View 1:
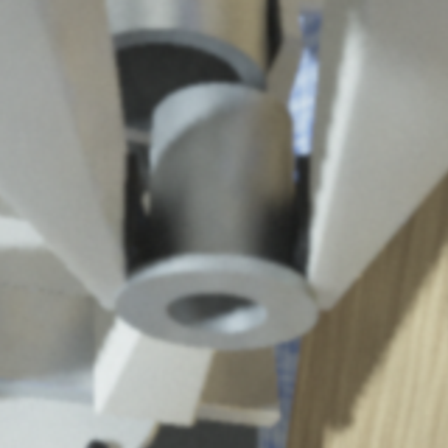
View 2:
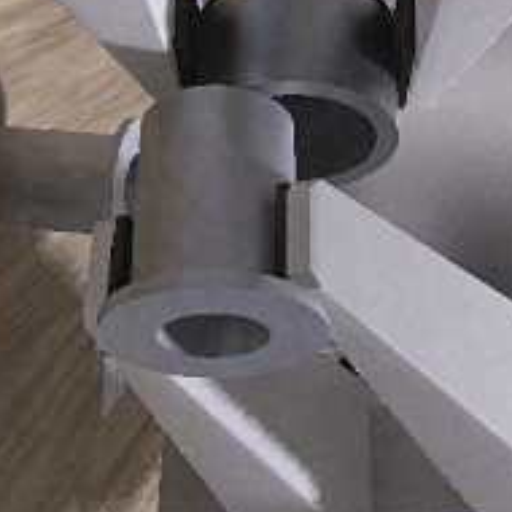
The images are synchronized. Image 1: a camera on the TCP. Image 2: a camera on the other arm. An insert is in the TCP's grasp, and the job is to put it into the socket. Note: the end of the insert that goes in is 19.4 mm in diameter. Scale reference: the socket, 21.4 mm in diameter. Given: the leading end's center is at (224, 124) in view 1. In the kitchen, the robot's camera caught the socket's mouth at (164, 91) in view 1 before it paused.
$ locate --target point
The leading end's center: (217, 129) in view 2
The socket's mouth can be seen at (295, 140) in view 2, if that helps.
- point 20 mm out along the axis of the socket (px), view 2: (293, 280)
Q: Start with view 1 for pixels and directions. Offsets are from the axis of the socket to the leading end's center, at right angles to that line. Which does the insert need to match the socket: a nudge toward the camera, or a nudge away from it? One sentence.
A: It needs a nudge toward the camera.
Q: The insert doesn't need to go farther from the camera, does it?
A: No, it doesn't.
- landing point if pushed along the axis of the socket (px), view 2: (217, 124)
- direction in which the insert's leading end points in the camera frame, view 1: [0.03, -0.93, 0.36]
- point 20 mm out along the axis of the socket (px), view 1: (161, 226)
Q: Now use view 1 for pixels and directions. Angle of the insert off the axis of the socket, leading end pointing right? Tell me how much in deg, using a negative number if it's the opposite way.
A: 2.1
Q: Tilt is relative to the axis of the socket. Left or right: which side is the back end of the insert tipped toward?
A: Left
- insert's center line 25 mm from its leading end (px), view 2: (214, 311)
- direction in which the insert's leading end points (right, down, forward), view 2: [-0.04, -0.83, 0.55]
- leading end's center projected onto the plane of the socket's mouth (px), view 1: (224, 120)
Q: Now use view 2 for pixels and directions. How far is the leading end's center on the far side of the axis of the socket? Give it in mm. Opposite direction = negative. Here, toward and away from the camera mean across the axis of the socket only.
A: -3.1
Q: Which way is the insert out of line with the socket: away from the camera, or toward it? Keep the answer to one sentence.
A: It is out of line toward the camera.
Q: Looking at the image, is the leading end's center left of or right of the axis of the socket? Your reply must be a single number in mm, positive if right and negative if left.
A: -10.1
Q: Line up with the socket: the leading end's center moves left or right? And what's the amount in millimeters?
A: right, 10.1 mm
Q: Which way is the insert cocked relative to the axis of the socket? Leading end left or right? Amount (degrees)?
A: left, 1.9°
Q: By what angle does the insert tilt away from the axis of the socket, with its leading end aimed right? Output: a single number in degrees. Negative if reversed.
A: -1.9
